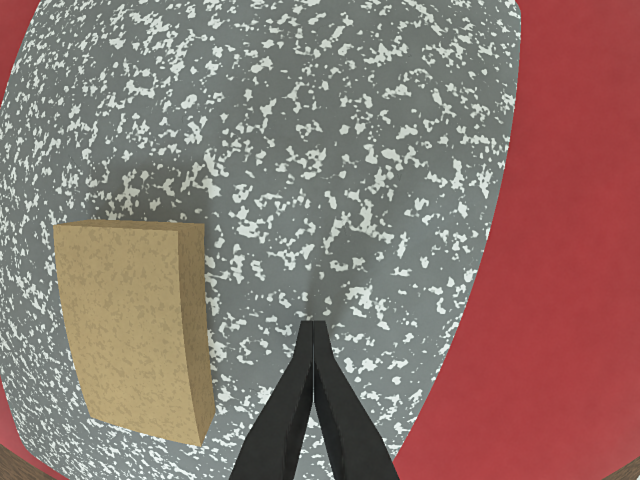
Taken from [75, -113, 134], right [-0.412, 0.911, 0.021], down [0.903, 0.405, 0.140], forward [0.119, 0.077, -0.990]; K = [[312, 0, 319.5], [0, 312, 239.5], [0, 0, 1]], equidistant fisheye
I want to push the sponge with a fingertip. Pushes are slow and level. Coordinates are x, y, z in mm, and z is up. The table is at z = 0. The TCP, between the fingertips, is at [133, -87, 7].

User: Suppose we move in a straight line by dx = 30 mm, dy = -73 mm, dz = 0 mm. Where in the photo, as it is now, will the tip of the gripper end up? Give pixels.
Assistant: [151, 327]

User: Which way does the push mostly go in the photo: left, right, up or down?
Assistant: left

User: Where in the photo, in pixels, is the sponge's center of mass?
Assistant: [134, 333]

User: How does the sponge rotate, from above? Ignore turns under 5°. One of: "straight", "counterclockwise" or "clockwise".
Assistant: straight
